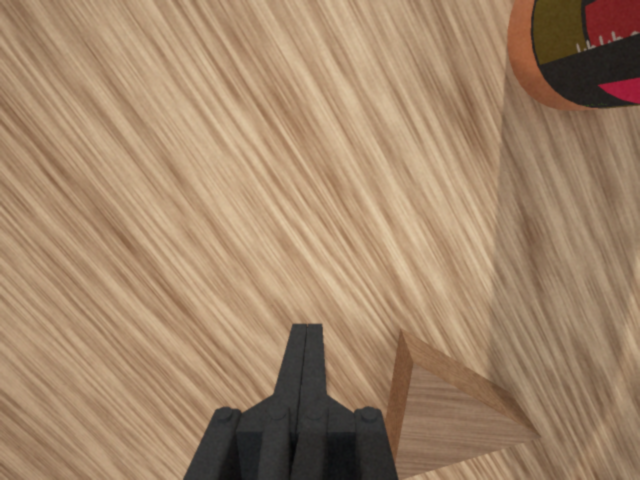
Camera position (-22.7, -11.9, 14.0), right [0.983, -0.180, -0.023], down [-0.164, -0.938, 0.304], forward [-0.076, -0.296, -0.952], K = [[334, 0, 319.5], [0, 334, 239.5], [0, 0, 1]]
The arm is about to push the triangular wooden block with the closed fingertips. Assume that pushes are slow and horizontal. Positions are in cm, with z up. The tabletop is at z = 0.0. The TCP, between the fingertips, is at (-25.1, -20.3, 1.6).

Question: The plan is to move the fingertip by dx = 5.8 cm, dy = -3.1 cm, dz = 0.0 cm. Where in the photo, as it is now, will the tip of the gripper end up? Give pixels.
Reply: (449, 383)

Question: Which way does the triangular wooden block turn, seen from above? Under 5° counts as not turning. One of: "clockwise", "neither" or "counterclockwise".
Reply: clockwise

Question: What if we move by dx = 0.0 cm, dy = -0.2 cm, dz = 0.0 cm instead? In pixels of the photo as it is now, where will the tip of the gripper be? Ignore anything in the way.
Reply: (308, 346)
